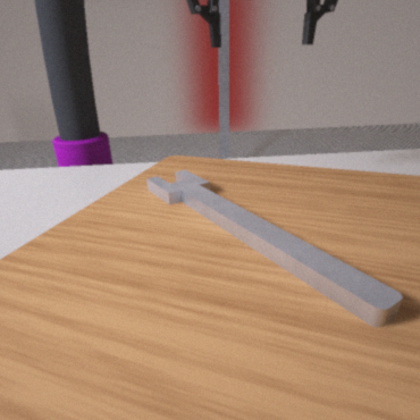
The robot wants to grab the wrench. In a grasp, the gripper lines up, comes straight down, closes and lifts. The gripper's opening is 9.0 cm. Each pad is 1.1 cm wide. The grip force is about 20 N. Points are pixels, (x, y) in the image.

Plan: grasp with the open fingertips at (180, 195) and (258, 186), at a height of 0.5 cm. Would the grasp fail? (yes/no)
yes
